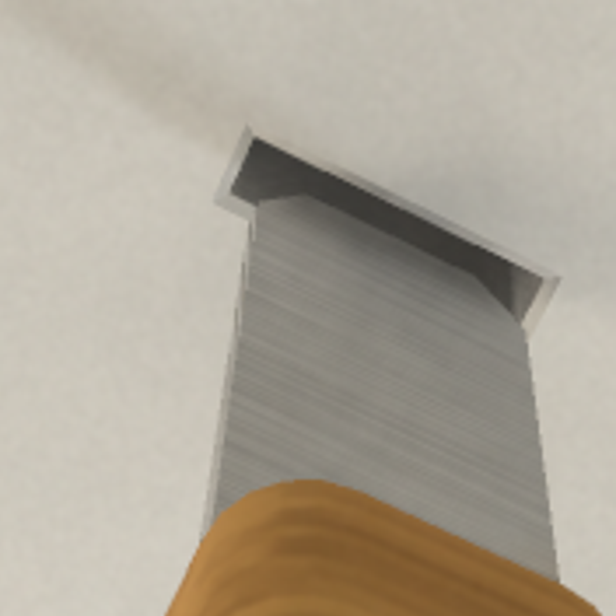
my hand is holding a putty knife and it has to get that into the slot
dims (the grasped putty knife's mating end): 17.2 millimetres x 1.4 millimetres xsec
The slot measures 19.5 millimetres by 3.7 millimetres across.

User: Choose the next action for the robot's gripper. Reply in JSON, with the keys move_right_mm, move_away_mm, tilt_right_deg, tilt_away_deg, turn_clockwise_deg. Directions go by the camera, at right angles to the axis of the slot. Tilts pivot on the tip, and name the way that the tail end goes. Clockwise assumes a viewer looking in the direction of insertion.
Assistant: {"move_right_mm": 0.0, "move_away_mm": 0.0, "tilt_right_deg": 0, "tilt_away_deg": 0, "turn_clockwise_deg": 0}
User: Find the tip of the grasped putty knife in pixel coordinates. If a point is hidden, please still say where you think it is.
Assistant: [388, 240]
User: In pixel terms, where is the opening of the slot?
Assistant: [388, 239]
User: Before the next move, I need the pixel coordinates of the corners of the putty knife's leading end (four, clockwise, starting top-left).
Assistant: [306, 194], [474, 275], [469, 286], [300, 204]
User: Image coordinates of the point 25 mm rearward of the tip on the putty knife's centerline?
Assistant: [388, 368]
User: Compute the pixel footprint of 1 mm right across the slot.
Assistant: 16.5
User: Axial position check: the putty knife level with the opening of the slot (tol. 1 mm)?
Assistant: yes
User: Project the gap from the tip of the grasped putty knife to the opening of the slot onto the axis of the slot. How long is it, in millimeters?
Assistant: 0 mm
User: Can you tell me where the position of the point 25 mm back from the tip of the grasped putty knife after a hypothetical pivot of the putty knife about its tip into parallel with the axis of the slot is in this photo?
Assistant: [388, 368]
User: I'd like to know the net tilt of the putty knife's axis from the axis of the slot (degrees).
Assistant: 0
